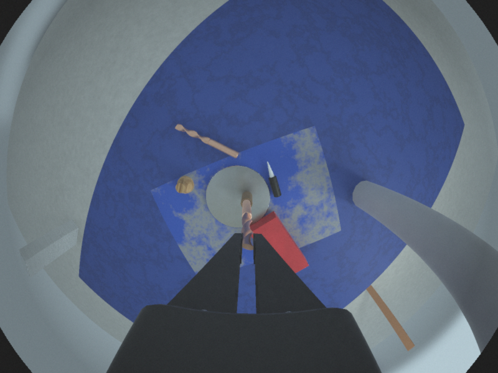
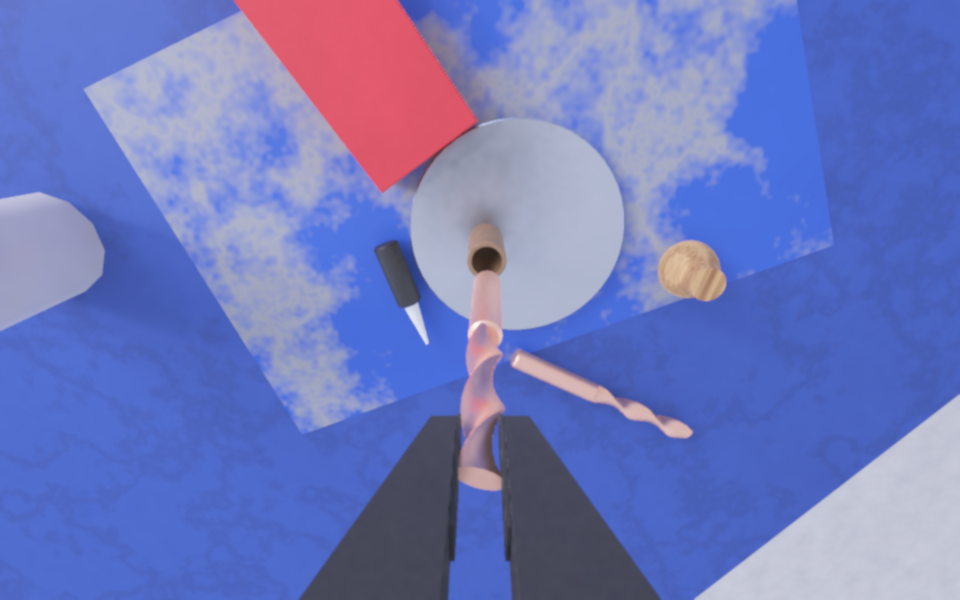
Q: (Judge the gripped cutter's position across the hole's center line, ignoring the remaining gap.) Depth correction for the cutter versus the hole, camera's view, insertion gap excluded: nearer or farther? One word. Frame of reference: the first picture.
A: farther
